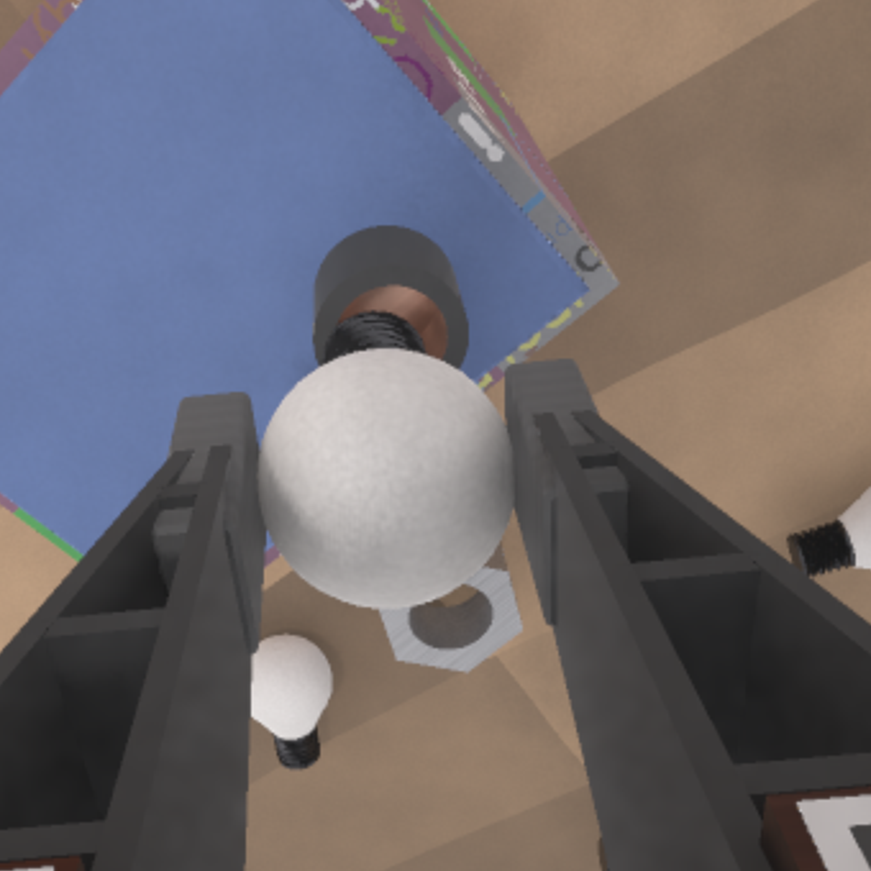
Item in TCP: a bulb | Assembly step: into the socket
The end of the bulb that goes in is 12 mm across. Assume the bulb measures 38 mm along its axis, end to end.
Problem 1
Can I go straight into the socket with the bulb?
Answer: No. Move the bulb 2 mm right and 1 mm towards the camera. Then slide it straight in.
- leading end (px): (374, 357)
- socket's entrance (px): (391, 339)
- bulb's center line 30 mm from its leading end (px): (388, 499)
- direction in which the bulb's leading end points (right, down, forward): [-0.03, -0.55, 0.83]
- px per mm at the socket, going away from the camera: 8.1
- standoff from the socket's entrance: 2 mm
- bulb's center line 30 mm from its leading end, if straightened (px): (388, 499)
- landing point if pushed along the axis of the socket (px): (373, 349)
